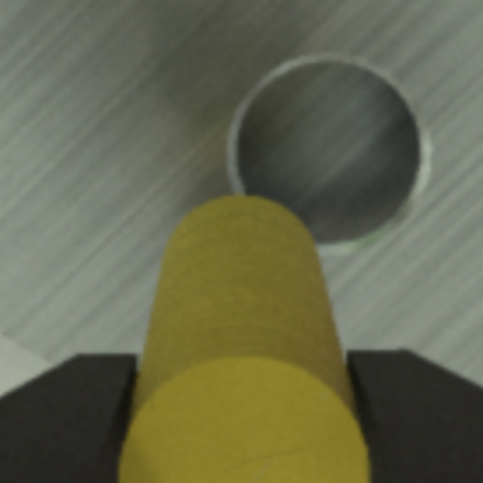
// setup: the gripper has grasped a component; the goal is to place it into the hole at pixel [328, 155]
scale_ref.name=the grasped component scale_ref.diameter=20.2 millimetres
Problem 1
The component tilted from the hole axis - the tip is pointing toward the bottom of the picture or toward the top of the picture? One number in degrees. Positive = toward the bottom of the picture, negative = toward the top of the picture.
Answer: 0
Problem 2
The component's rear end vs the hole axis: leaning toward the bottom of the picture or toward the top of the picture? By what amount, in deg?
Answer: 0 deg
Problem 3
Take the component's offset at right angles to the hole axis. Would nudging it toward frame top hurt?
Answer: No
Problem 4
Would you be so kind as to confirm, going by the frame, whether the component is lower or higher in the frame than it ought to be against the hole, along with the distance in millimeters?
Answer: Lower, 12.4 mm
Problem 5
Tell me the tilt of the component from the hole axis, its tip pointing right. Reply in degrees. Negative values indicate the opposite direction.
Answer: 0
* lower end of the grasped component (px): (240, 273)
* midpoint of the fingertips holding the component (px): (242, 371)
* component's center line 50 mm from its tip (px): (242, 386)
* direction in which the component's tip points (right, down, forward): [0.01, -0.15, 0.99]
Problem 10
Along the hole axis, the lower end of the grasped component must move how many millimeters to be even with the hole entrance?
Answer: Hard to tell from nearly end-on: roughly 5 to 28 mm. A look from the side would help.
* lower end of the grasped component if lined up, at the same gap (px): (337, 177)
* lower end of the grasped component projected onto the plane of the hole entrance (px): (240, 243)
